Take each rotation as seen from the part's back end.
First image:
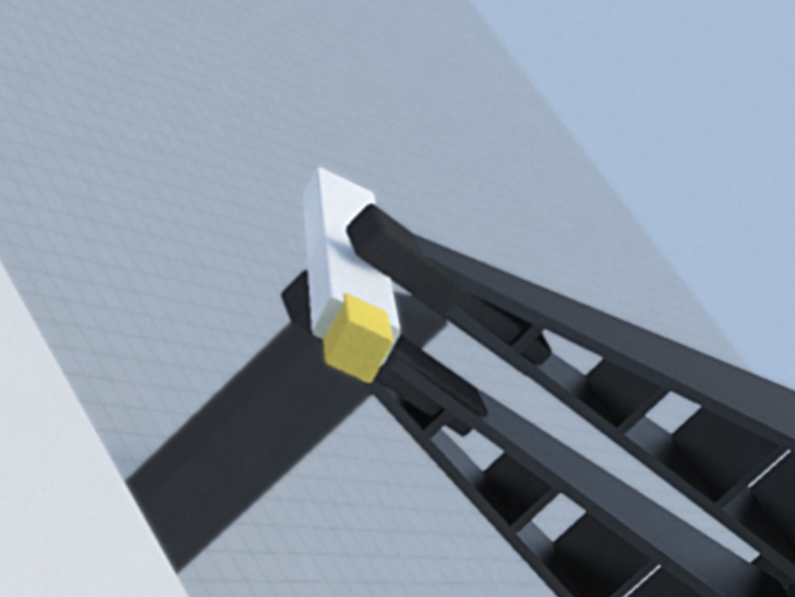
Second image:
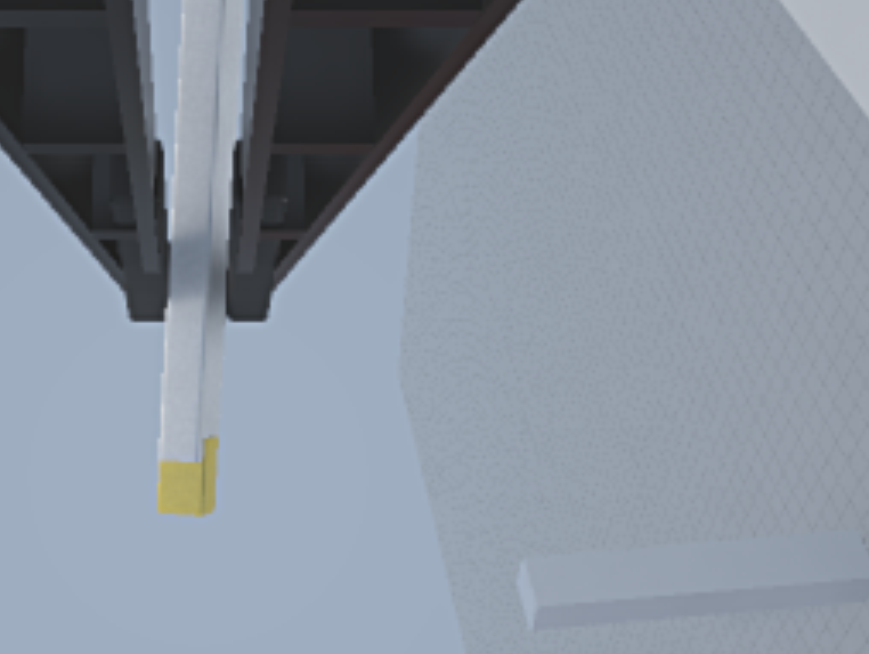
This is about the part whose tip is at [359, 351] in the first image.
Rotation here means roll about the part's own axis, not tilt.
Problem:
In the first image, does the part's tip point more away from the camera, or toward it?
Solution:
Toward

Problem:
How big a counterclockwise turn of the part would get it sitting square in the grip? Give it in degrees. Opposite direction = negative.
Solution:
16

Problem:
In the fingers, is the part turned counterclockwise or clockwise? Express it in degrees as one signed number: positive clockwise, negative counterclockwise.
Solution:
16
